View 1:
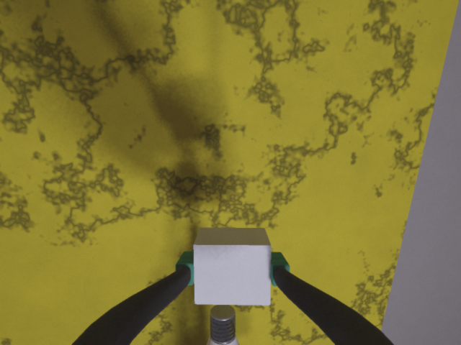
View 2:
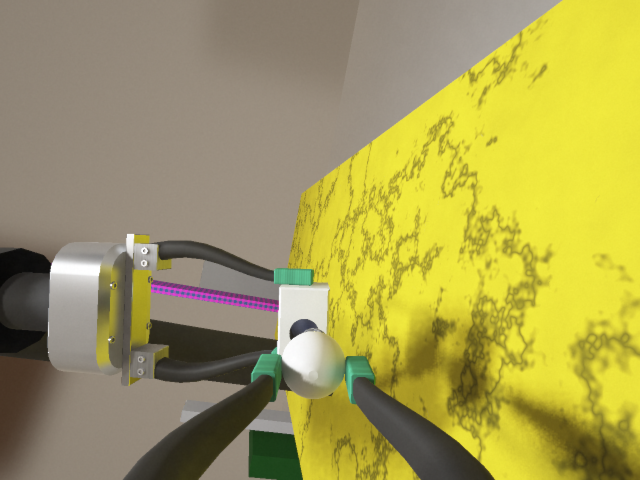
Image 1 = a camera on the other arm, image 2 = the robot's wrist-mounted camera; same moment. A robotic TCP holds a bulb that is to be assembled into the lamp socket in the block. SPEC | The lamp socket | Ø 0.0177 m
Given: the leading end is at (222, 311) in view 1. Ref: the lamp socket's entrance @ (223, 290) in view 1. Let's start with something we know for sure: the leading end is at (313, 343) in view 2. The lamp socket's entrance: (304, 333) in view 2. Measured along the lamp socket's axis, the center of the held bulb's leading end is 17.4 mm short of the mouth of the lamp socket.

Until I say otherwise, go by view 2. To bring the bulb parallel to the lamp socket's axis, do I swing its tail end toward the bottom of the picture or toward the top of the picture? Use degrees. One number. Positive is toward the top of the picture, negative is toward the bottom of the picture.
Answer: 0
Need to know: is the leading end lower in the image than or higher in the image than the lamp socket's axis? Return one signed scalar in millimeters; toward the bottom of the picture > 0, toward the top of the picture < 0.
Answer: 1
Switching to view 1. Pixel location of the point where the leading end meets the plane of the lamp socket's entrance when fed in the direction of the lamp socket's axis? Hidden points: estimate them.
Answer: (222, 285)
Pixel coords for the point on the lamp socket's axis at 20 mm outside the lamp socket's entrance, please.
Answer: (223, 320)
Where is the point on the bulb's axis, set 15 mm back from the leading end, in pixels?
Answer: (222, 332)
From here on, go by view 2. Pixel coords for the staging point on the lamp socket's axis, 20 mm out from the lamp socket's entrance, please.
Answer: (303, 342)
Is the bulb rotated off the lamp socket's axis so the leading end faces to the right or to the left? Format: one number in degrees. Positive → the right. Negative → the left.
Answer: 0
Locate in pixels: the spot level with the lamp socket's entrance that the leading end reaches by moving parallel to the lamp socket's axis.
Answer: (313, 335)
